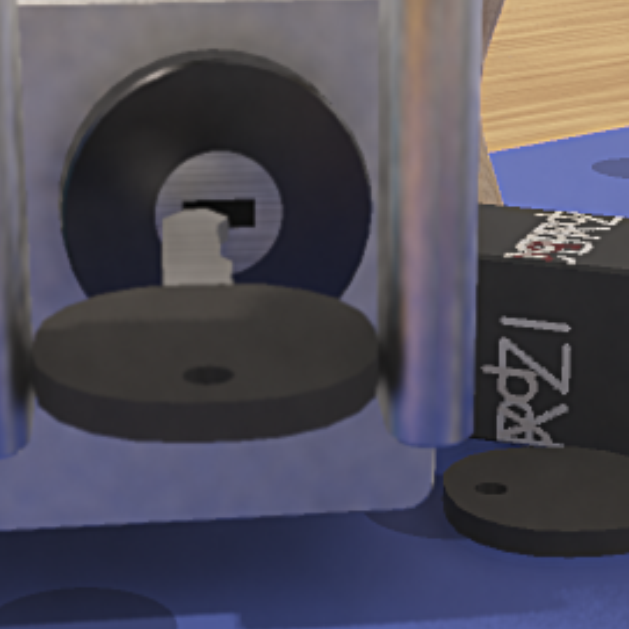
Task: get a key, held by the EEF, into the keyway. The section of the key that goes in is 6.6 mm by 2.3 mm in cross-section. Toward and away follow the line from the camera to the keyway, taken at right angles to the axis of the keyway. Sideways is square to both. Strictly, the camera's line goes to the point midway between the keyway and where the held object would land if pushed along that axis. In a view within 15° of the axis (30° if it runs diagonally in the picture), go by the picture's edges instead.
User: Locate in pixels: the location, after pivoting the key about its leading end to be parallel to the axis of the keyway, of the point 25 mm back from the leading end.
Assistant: (228, 290)
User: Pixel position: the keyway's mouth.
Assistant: (218, 213)
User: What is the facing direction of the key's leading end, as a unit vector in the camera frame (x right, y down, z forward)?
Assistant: [-0.06, -0.29, 0.96]
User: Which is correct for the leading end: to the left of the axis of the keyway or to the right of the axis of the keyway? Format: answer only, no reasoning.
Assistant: Left
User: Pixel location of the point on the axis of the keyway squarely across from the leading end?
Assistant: (222, 220)
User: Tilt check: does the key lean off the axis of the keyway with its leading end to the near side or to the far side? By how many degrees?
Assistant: 0 deg
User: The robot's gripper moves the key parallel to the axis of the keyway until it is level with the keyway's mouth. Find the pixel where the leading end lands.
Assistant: (193, 214)
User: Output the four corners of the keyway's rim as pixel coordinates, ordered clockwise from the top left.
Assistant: (181, 200), (255, 198), (255, 227), (181, 229)
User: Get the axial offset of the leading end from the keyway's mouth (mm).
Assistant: 3
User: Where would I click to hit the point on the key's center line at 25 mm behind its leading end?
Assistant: (202, 303)
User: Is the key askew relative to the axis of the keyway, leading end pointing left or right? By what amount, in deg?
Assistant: 6 deg right
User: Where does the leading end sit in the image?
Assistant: (196, 220)
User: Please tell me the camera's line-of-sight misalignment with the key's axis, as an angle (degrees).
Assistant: 17
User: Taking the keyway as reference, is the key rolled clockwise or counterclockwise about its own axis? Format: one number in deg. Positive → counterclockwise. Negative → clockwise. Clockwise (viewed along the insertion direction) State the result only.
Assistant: 1
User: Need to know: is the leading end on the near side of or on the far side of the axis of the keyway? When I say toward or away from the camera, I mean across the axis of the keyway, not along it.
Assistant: Near side
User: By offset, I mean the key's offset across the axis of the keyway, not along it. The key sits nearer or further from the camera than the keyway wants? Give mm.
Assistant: Nearer, 1 mm.
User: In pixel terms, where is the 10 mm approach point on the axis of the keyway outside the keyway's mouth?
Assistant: (231, 239)
